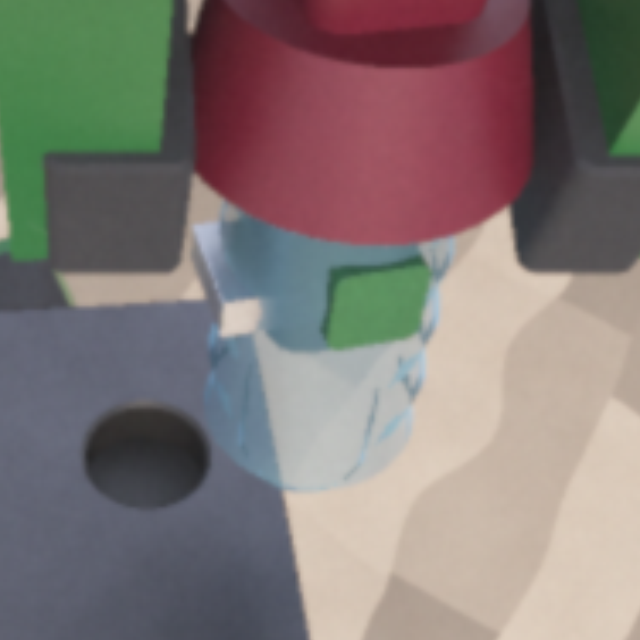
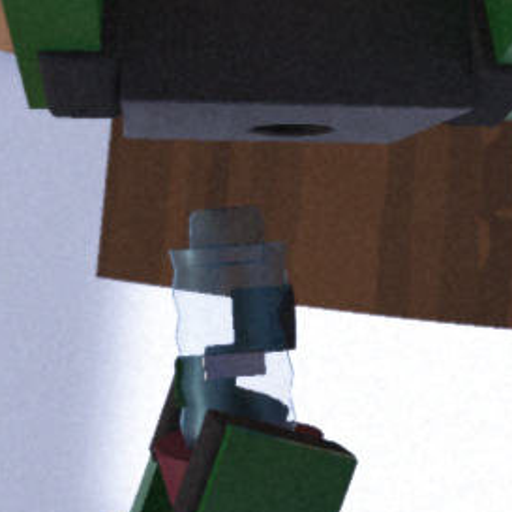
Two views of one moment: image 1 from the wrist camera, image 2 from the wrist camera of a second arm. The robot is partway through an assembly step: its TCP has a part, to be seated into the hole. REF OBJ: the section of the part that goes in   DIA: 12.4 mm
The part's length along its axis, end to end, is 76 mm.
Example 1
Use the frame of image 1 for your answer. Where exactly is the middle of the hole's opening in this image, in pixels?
(146, 453)

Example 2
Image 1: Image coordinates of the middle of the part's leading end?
(301, 449)

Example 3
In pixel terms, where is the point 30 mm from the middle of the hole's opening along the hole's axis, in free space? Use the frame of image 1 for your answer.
(158, 264)

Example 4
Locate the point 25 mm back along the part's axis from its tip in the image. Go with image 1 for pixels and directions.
(332, 259)

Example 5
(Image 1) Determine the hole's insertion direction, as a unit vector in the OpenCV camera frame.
[0.05, 0.66, 0.75]

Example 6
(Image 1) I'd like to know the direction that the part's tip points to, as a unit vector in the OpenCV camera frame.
[0.05, 0.72, 0.69]

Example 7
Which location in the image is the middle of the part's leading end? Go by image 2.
(224, 208)

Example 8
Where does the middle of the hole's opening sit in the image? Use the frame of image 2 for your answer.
(291, 130)

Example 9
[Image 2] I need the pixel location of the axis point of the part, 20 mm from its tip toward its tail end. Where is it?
(233, 326)

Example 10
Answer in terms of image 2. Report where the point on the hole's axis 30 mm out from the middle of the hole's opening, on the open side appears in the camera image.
(288, 326)

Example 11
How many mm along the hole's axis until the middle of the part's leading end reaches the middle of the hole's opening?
11.6 mm

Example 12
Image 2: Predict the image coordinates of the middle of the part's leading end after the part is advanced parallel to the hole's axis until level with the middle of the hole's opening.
(225, 140)

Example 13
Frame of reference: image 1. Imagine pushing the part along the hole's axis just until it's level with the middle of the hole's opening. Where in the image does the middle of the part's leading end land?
(287, 512)

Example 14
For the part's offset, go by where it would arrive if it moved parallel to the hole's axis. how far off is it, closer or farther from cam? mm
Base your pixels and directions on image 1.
closer, 5.0 mm

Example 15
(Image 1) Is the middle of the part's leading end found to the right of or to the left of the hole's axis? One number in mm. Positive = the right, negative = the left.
15.5

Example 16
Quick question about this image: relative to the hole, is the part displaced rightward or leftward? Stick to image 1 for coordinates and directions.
It's displaced rightward.

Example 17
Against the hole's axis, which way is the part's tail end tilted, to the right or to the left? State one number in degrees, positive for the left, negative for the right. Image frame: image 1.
1

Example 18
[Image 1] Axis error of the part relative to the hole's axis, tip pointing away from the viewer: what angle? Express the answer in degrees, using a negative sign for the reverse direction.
-5
